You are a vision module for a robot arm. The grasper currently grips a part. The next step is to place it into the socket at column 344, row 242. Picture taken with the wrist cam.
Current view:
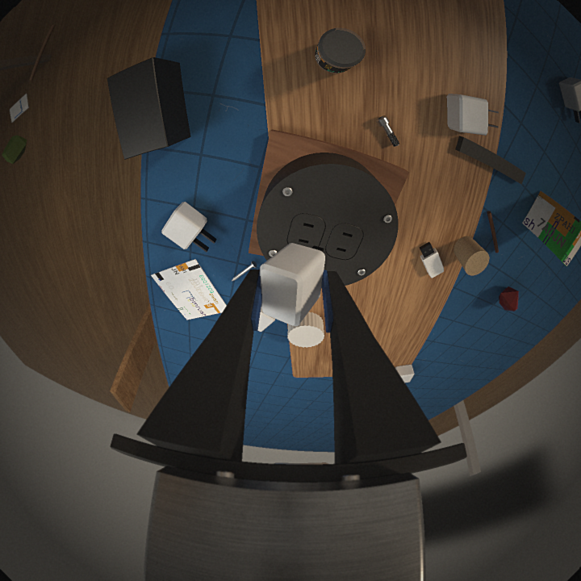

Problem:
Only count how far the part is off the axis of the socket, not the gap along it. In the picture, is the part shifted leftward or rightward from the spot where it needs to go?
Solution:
It's shifted leftward.
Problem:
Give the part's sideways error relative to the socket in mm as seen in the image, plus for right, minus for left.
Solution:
-18.4 mm
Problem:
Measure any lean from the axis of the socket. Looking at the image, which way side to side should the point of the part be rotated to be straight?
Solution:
Left
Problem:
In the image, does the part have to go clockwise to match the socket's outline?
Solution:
Yes.
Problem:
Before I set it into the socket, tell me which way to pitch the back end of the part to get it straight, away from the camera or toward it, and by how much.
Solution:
Away from the camera by 14°
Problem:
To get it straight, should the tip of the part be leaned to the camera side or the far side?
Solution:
Lean it 14° to the camera side.
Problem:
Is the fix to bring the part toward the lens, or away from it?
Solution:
Away from the lens, 10.2 mm.
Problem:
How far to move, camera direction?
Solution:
10.2 mm away from the camera.
